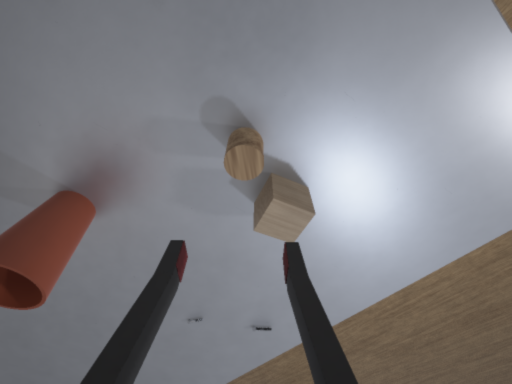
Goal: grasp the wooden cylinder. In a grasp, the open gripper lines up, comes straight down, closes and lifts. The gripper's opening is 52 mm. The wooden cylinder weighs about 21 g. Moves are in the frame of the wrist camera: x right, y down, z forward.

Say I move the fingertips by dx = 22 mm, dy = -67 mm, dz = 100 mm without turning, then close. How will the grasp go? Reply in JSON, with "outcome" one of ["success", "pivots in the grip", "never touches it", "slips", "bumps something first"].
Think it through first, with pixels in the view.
Open fingertips: [238, 152] and [295, 153]
Their height above the table: 18 mm
Way in: a finger hits the wooden cylinder at [237, 169].
Answer: {"outcome": "bumps something first"}

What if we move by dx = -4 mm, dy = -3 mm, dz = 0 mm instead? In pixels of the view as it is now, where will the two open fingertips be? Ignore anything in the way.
[179, 243] and [276, 244]

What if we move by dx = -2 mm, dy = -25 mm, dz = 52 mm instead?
[202, 199] and [273, 200]

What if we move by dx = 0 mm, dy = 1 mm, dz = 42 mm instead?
[202, 237] and [277, 238]

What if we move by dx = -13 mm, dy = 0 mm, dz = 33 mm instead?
[179, 238] and [258, 239]

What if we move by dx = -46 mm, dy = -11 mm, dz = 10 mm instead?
[110, 225] and [201, 226]

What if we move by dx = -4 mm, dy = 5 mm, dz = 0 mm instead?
[178, 258] and [275, 259]

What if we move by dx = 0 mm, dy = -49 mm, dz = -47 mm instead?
[152, 139] and [297, 141]

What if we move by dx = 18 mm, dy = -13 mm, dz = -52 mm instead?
[200, 243] and [353, 245]
